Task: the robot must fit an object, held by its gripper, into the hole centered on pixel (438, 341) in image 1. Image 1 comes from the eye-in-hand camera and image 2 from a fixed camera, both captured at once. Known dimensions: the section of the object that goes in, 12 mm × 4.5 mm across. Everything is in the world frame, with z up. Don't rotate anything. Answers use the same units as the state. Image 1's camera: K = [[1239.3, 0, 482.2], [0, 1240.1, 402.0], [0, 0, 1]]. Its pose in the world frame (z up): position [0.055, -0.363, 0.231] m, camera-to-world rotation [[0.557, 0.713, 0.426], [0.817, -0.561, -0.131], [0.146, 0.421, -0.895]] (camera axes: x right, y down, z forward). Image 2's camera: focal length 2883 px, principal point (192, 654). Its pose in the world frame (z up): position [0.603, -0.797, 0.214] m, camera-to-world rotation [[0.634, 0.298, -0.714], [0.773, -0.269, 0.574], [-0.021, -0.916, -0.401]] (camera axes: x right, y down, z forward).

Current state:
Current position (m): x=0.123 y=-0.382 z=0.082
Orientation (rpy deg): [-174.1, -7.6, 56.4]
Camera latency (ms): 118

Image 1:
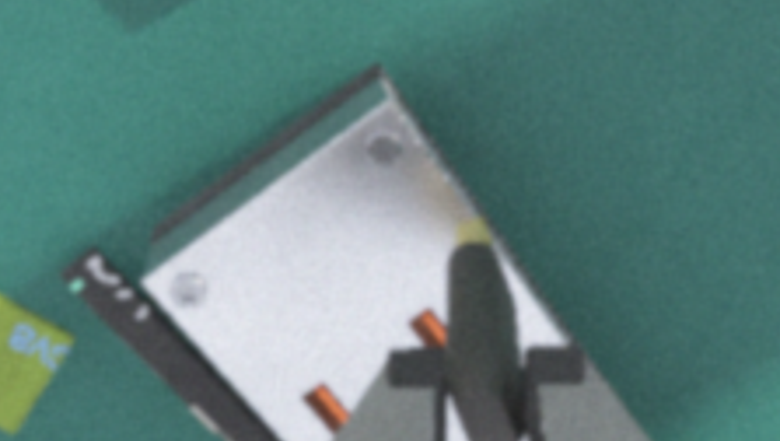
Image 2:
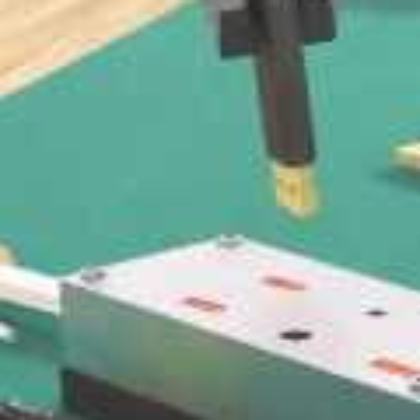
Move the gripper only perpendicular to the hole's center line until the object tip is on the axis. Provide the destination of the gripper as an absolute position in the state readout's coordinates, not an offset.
x=0.136 y=-0.398 z=0.082

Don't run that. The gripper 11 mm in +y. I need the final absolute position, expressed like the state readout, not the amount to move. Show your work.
Now at x=0.123 y=-0.382 z=0.082
Move by x=0.000 y=0.011 z=0.000
x: 0.123 + 0.000 = 0.123
y: -0.382 + 0.011 = -0.371
z: 0.082 + 0.000 = 0.082
=> x=0.123 y=-0.371 z=0.082
